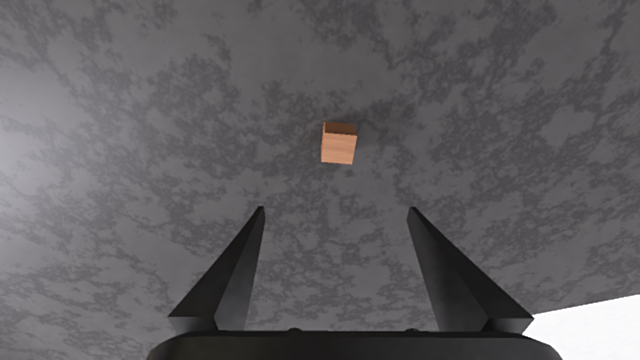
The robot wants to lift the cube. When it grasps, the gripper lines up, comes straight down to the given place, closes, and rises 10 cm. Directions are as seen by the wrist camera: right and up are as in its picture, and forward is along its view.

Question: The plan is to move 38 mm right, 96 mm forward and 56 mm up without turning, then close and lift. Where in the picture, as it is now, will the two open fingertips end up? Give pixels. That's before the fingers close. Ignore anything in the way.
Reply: (324, 141) and (412, 142)

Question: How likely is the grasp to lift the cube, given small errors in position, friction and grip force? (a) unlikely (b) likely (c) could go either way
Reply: a

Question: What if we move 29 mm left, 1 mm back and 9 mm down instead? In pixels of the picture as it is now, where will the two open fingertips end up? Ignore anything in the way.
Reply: (214, 227) and (358, 228)

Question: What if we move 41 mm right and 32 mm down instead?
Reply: (334, 267) and (477, 267)

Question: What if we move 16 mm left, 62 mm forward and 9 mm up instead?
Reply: (261, 192) and (362, 192)

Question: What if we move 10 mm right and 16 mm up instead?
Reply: (280, 185) and (423, 185)
